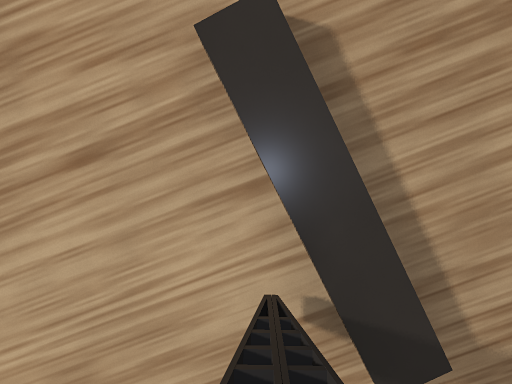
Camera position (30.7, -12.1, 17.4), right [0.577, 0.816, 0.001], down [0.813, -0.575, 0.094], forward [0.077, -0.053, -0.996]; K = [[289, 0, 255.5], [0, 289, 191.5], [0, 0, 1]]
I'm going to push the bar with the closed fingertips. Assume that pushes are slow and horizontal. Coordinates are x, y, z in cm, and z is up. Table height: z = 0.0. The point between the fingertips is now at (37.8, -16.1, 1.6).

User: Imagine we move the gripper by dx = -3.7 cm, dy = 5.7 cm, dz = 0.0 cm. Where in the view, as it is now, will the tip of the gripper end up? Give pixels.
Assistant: (317, 198)

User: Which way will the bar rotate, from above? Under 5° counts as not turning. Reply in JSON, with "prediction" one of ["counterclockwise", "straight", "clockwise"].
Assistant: {"prediction": "straight"}
